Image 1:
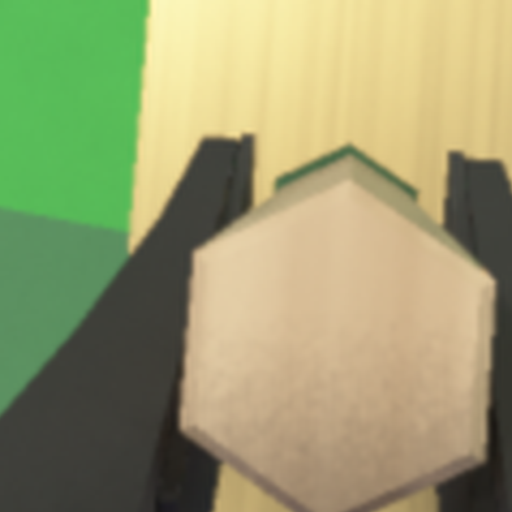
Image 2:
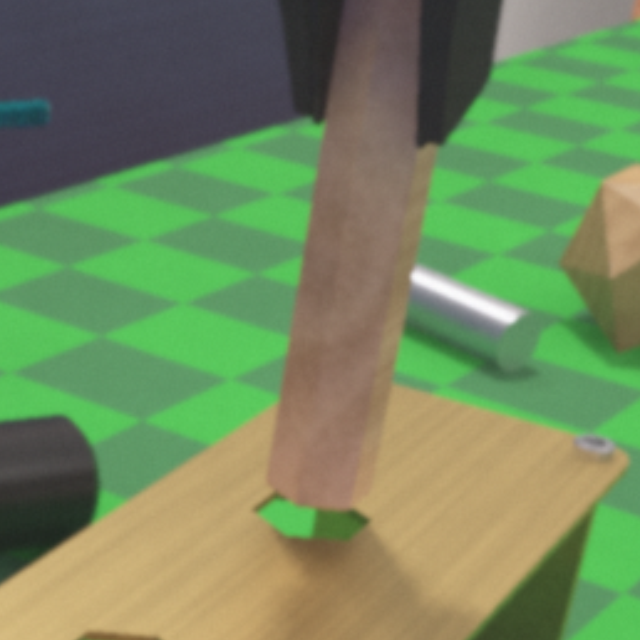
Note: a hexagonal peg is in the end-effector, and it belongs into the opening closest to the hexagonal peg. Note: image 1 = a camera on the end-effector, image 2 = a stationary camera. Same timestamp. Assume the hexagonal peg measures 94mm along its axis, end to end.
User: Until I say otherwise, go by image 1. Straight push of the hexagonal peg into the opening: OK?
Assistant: Yes. It's lined up and straight, so push it straight in.
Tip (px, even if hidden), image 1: (345, 229)
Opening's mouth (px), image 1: (343, 226)
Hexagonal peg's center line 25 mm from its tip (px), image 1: (344, 246)
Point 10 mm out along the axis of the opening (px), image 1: (342, 232)
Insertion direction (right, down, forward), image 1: [0.09, 0.14, 0.99]
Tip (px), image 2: (317, 491)
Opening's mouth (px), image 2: (311, 514)
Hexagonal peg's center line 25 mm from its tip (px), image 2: (349, 315)
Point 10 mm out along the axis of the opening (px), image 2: (323, 447)
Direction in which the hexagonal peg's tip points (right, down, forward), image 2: [-0.08, 0.87, 0.48]
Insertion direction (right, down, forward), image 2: [-0.08, 0.87, 0.48]
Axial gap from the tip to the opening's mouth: 3.6 mm
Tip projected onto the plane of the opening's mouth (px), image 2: (313, 515)
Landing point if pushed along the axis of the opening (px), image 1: (346, 227)
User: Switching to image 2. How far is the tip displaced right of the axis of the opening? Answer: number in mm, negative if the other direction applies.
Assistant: +0.2
